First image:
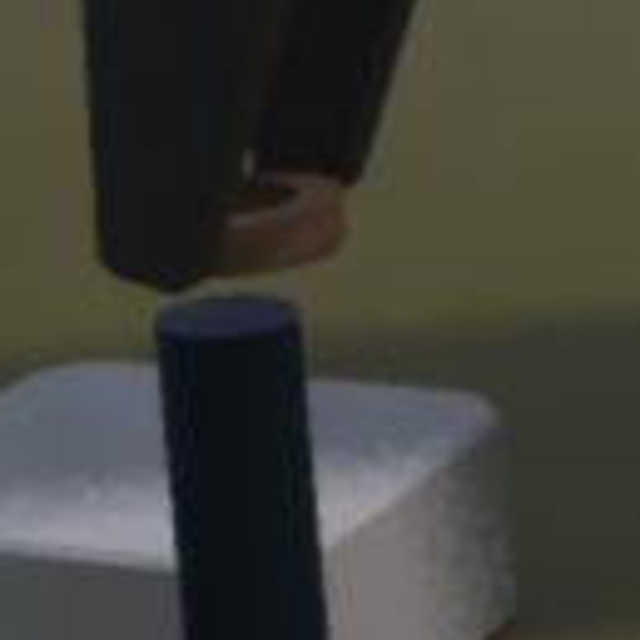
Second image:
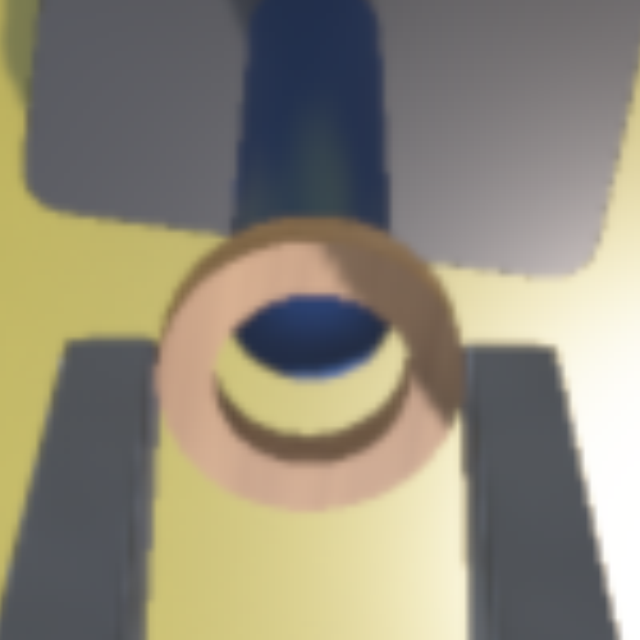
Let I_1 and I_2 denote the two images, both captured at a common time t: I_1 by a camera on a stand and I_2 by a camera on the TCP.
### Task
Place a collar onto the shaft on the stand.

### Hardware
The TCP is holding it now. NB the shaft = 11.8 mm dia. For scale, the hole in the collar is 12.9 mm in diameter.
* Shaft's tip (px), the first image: (226, 315)
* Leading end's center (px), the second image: (309, 351)

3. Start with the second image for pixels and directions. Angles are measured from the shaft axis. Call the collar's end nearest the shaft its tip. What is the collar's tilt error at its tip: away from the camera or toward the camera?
The tip is off by 2.0° away from the camera.

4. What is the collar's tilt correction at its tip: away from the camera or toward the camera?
The tip needs 2.0° toward the camera.
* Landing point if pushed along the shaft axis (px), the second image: (310, 311)
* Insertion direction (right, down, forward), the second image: [0.00, -0.44, 0.90]
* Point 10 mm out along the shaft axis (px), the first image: (215, 193)
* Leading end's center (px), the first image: (223, 250)
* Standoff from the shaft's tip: 5.4 mm
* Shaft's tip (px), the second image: (310, 308)

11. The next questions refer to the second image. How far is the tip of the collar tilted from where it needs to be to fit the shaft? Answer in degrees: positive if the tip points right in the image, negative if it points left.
-2.5°

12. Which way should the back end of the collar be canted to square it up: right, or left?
It should be canted left.
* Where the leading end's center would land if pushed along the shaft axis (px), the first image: (229, 315)
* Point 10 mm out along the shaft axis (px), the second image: (309, 383)
